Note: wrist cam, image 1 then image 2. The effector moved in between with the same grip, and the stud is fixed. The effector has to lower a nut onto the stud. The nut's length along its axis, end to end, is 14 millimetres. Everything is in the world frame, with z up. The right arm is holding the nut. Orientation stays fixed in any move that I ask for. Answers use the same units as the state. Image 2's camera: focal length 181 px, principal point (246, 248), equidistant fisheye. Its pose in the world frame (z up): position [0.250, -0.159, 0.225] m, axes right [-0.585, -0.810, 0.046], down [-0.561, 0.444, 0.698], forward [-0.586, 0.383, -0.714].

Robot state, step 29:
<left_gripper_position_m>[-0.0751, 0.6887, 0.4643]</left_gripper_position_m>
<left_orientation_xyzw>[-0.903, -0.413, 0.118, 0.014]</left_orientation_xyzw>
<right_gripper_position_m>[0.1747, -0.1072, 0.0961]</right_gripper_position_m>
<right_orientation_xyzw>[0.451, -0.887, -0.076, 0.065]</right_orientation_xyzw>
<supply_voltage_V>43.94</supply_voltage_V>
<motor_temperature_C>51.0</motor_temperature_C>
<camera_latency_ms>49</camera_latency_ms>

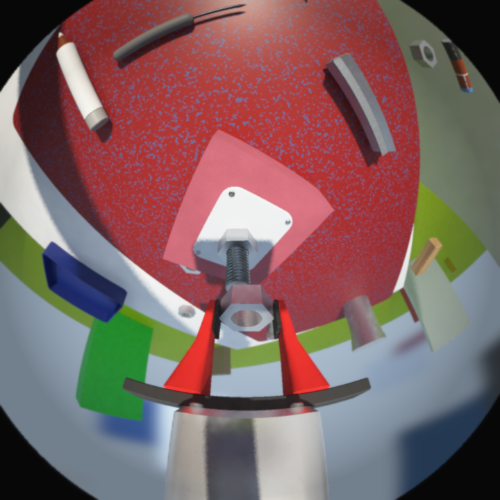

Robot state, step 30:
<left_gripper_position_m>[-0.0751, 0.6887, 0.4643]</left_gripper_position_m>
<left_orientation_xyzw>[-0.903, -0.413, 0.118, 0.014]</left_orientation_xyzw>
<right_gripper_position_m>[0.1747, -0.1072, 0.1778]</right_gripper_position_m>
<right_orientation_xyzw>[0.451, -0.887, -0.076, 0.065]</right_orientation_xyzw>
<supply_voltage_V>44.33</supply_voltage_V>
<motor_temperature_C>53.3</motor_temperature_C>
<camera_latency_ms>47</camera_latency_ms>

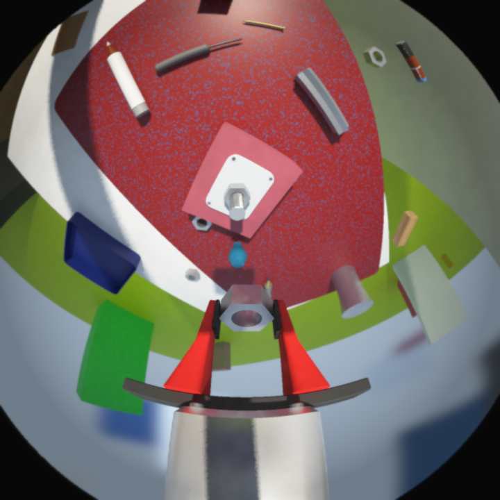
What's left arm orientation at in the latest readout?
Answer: [-0.903, -0.413, 0.118, 0.014]
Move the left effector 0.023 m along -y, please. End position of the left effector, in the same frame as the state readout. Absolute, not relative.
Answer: [-0.0751, 0.6657, 0.4643]
